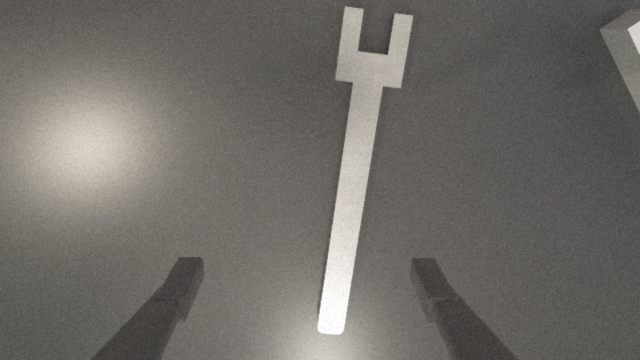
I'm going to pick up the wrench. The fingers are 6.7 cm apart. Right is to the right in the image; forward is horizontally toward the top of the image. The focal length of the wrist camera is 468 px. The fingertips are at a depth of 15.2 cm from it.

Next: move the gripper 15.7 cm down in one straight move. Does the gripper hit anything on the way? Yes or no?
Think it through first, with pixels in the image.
Path of the gripper's tip: [307, 268] to [308, 152]
Height above the table: 16.1 cm to 0.4 cm
After 15.1 cm, a finger hits the wrench at [363, 149].
Answer: Yes
